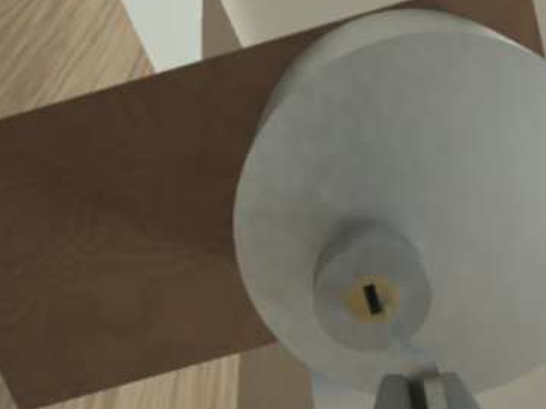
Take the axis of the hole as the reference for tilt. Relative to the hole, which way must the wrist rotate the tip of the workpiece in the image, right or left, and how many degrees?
Right, 7 degrees

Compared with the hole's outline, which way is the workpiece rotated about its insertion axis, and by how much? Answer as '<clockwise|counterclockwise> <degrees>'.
clockwise 16

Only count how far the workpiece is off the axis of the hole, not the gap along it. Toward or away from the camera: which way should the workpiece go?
Toward the camera

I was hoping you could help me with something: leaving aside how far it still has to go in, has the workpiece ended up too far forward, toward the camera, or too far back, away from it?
back

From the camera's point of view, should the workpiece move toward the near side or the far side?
Toward the near side.

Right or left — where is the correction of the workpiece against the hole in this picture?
Left

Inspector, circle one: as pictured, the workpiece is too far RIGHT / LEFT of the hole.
Right
